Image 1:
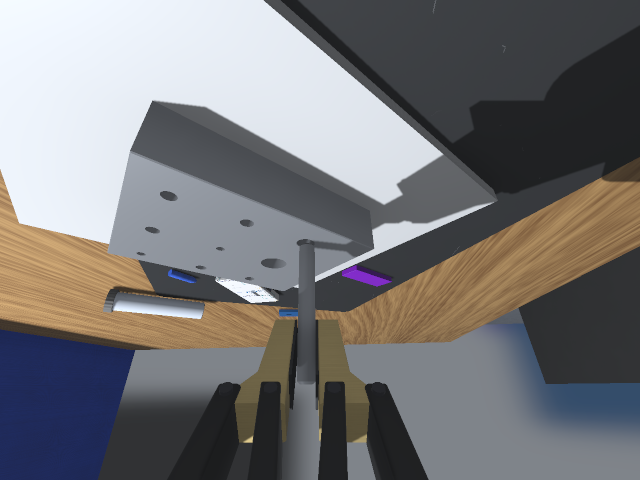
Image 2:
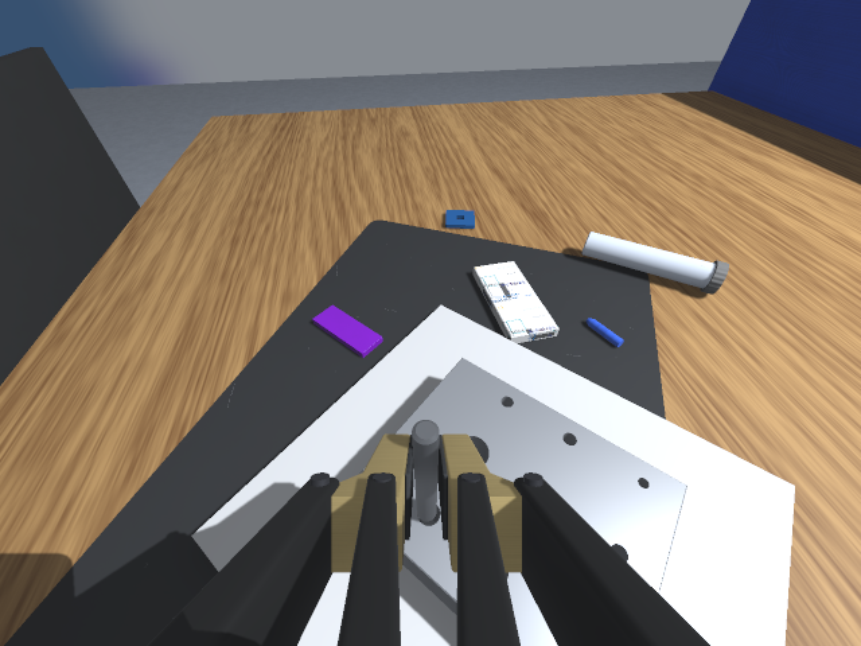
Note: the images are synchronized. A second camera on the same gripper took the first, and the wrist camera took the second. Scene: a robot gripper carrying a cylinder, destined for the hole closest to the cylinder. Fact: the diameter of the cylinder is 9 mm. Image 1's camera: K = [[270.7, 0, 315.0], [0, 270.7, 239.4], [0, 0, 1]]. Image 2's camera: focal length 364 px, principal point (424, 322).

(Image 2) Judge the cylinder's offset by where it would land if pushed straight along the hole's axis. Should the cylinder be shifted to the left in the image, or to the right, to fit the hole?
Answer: It should be shifted to the right.
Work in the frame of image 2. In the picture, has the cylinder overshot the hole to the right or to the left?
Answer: It has overshot to the left.
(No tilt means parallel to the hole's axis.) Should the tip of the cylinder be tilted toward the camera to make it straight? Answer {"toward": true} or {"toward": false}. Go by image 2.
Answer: {"toward": false}
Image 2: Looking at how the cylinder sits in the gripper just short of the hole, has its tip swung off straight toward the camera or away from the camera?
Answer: Its tip has swung 2.1° toward the camera.
